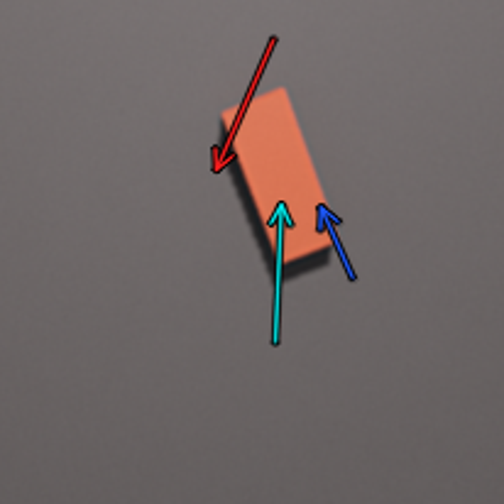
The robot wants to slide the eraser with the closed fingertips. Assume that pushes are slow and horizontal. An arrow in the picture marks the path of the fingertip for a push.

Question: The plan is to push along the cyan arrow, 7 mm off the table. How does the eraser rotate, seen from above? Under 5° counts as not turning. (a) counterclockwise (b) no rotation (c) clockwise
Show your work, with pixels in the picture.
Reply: The push goes from [275, 342] to [281, 204].
In the picture, it goes mostly up.
The center of mass is at [280, 176].
The push's line passes through the center of mass.
Pushing up, through the center of mass, slides it with almost no turn.
Answer: b
